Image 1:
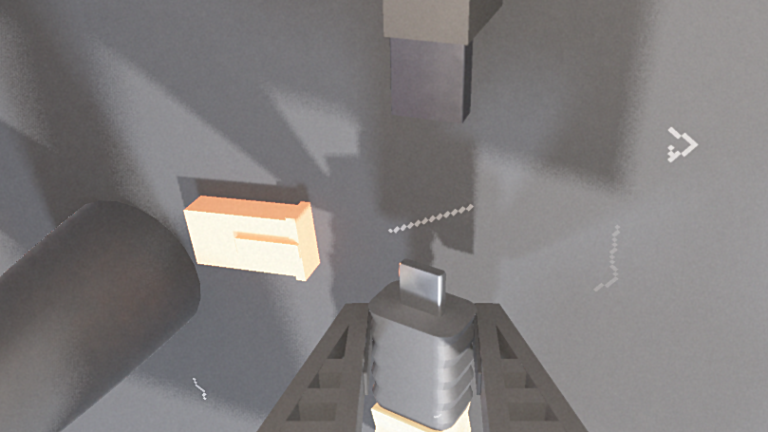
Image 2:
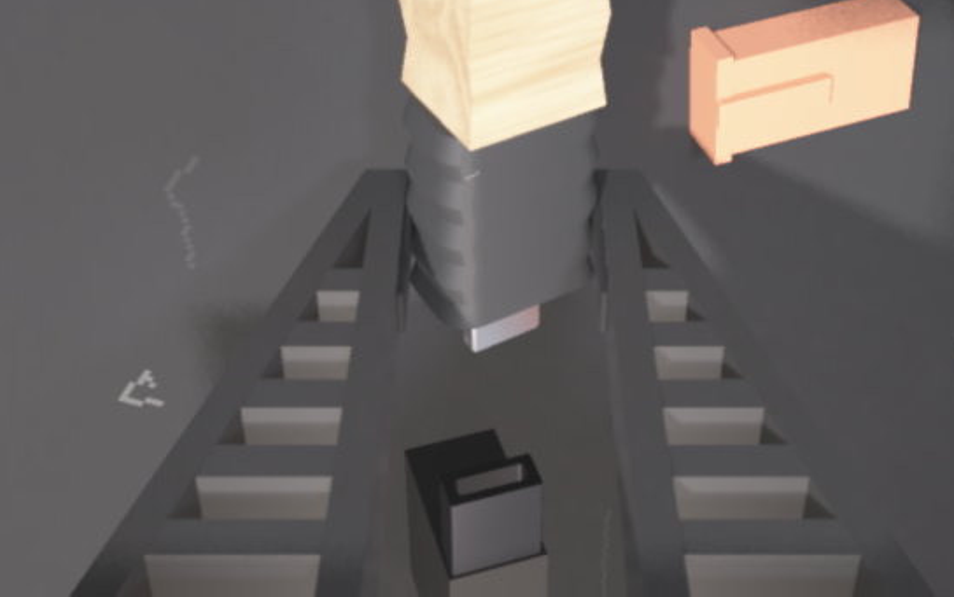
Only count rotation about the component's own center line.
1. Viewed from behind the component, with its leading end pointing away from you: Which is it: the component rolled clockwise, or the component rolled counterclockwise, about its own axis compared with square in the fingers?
counterclockwise
